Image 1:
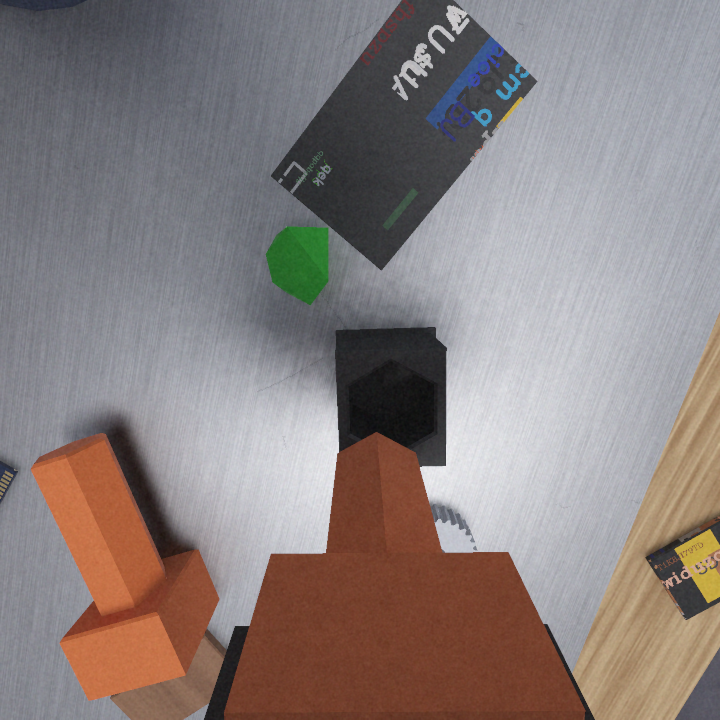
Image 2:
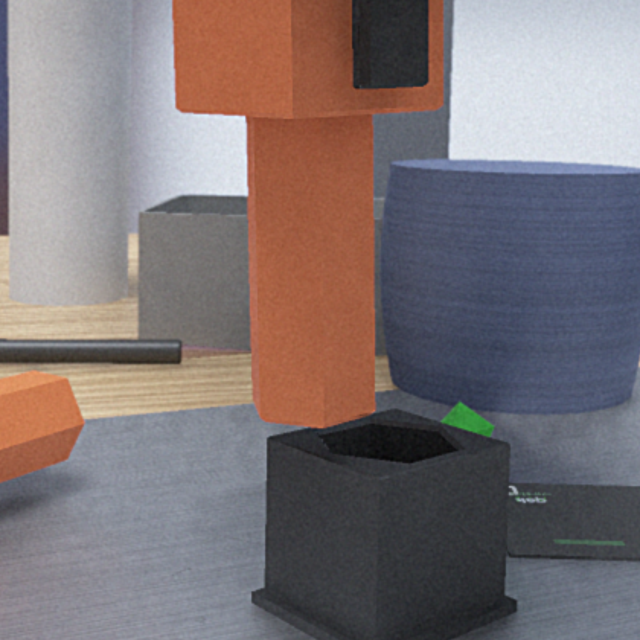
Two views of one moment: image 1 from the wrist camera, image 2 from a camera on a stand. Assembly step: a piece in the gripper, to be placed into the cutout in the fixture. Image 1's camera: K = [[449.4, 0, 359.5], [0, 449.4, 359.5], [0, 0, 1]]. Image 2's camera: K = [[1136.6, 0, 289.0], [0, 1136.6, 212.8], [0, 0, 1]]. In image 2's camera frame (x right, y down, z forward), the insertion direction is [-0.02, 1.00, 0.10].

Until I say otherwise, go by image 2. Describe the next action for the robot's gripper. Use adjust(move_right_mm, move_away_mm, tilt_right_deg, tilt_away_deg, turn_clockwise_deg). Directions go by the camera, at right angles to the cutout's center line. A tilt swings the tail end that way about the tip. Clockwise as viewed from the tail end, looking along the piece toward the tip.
adjust(16.4, 7.8, 2, 3, -1)
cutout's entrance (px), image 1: (391, 410)
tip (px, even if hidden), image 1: (376, 471)
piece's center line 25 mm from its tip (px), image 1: (379, 518)
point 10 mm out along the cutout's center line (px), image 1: (393, 420)
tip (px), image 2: (312, 409)
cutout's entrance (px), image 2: (388, 439)
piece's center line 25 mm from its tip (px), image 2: (310, 293)
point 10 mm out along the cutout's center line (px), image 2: (389, 394)
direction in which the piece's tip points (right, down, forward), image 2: [0.02, 0.99, 0.14]
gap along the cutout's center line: 0.82 cm
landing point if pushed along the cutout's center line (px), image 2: (311, 447)
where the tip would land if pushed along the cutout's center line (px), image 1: (375, 461)
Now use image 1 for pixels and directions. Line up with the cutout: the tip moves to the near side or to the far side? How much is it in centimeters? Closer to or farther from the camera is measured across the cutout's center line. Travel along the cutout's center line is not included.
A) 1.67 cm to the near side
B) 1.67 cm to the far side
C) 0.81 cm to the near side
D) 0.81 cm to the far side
A
